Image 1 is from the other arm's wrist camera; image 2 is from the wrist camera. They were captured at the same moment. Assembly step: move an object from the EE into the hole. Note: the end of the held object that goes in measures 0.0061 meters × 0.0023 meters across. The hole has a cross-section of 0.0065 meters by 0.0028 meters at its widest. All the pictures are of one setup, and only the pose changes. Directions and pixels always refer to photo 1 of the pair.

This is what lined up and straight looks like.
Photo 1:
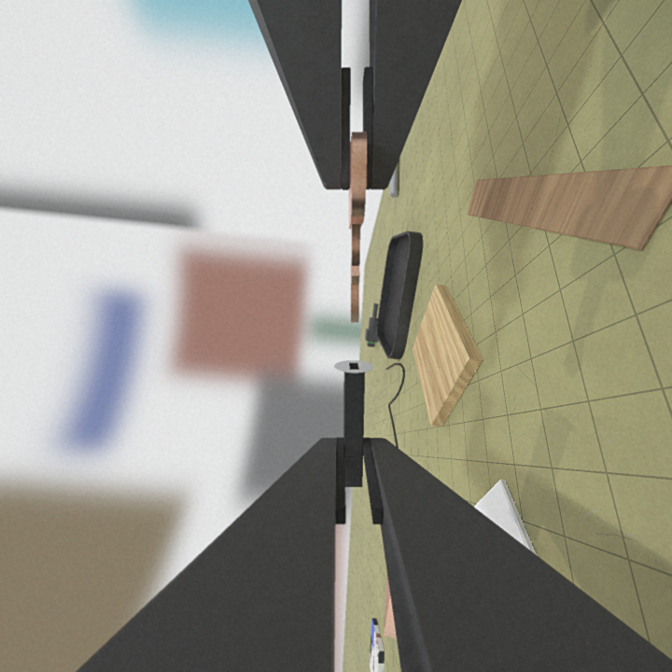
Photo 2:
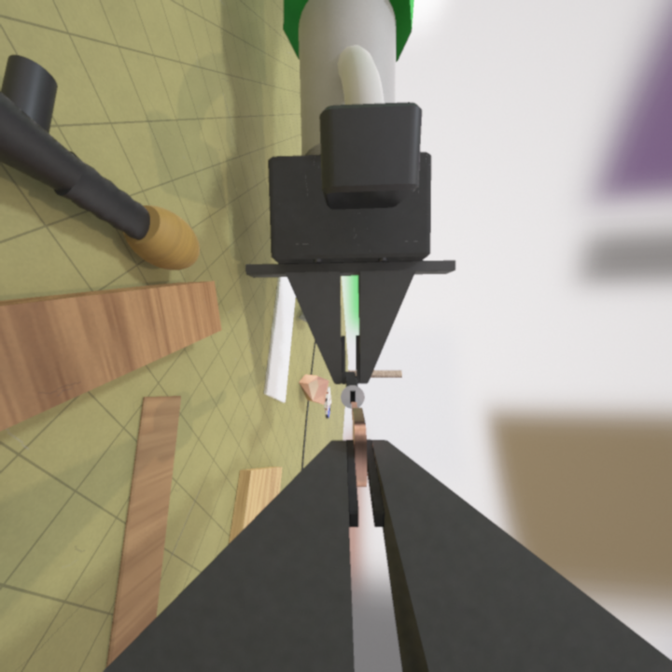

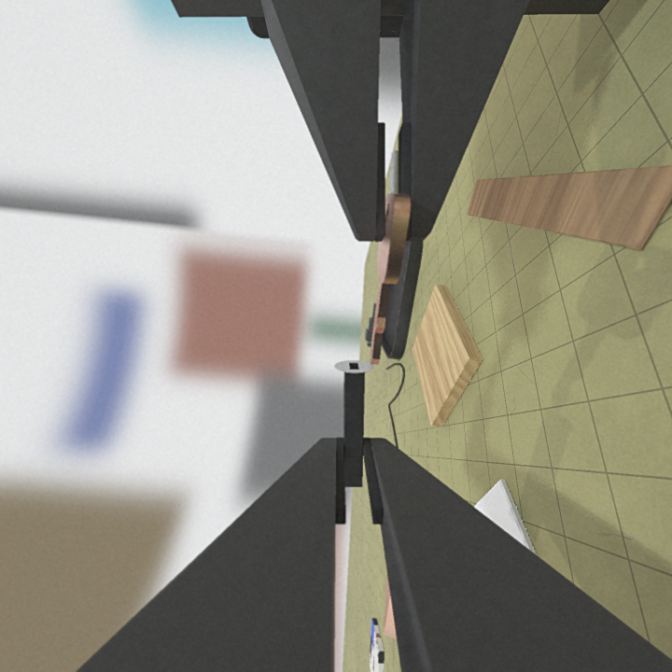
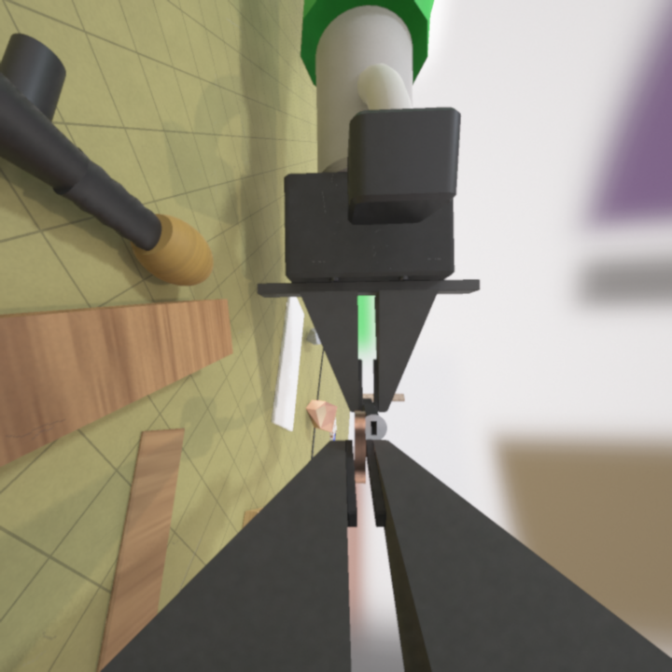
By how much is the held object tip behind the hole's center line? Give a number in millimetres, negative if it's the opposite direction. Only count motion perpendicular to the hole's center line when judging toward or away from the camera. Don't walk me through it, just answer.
2

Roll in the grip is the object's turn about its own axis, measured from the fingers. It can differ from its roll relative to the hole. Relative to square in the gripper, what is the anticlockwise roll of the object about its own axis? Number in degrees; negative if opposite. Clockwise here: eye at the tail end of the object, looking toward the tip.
-1.5

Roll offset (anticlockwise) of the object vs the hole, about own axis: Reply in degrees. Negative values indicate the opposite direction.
-1.1

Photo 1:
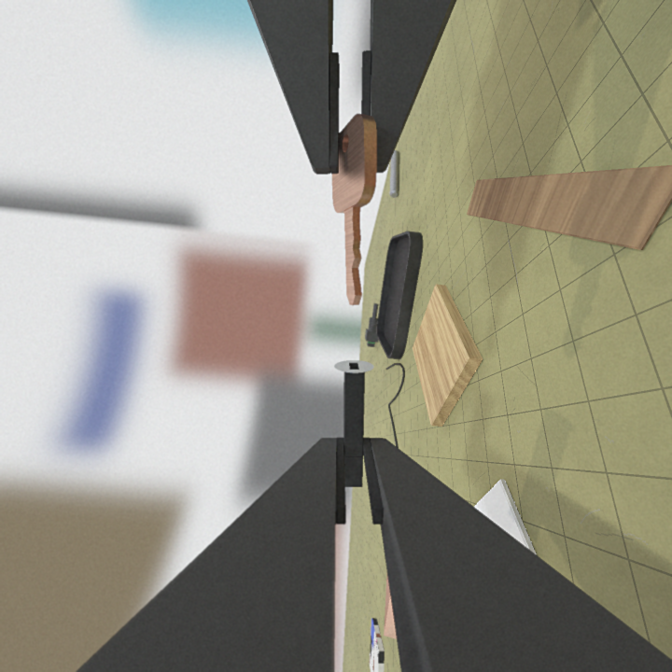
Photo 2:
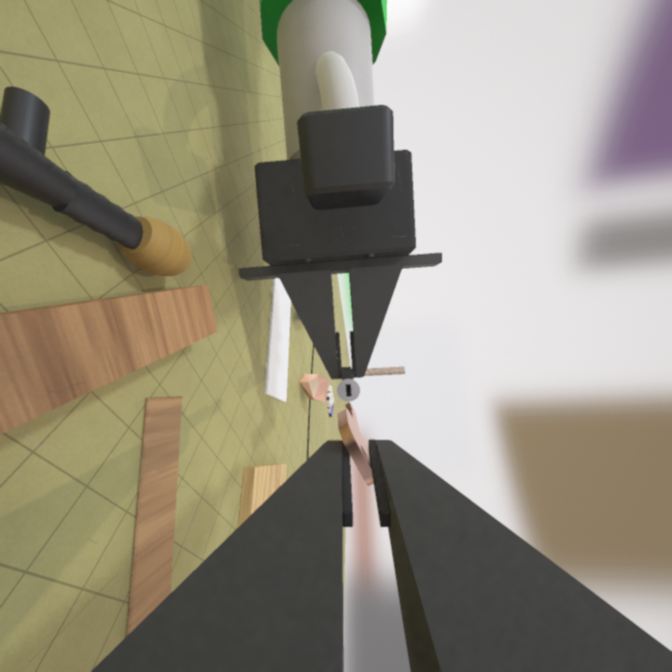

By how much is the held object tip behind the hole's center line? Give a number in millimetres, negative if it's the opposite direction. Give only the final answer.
2

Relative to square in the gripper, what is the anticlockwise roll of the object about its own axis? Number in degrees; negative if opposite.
26.9

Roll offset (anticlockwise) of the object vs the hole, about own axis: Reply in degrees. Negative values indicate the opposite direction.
23.7

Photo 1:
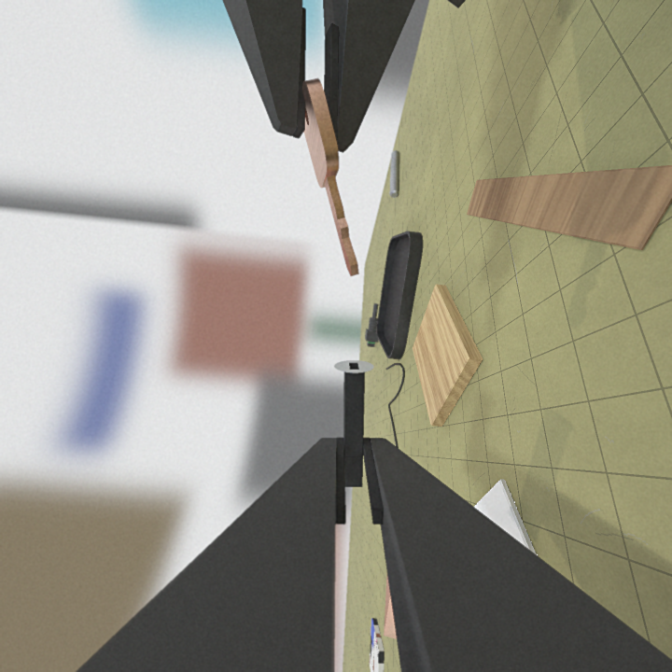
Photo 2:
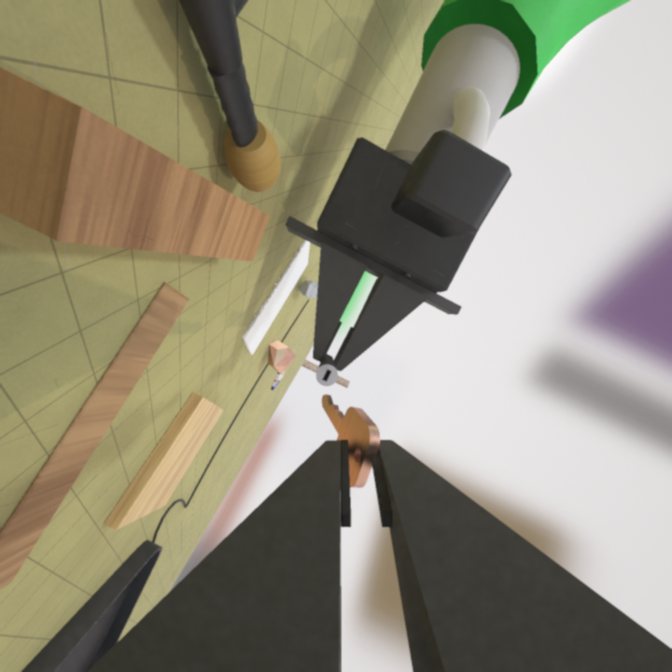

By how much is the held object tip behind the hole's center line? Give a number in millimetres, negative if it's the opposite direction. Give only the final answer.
3

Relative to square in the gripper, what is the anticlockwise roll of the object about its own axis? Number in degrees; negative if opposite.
-19.2

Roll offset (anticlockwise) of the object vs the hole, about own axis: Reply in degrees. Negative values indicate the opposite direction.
9.5

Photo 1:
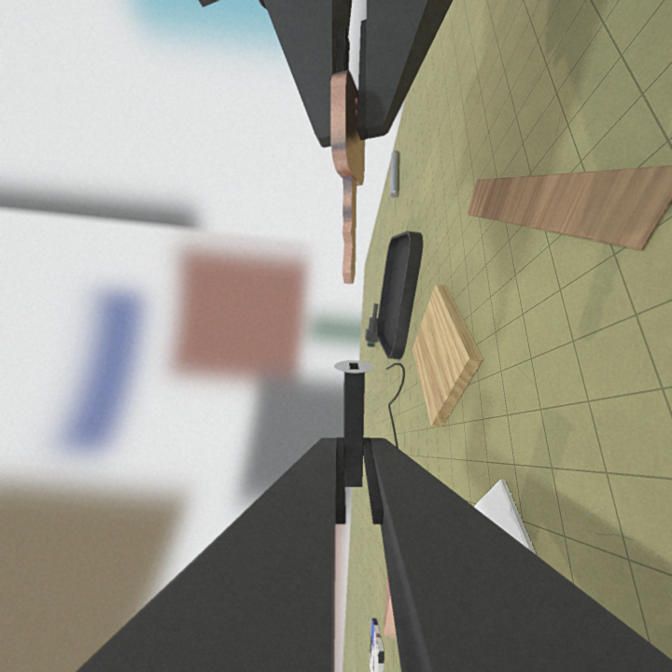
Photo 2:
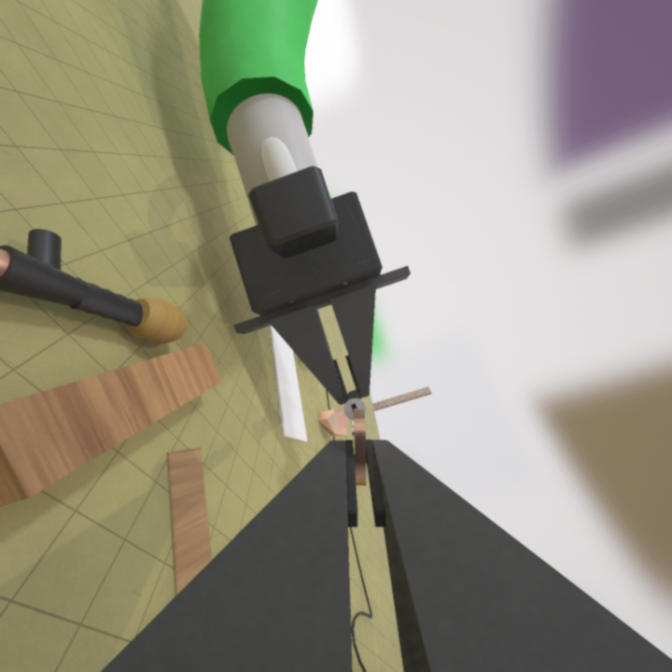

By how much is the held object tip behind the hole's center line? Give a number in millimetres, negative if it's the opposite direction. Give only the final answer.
-2

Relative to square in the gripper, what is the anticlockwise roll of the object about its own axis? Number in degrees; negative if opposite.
-0.2

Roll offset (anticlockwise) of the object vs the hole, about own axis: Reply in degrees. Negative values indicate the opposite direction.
-17.7
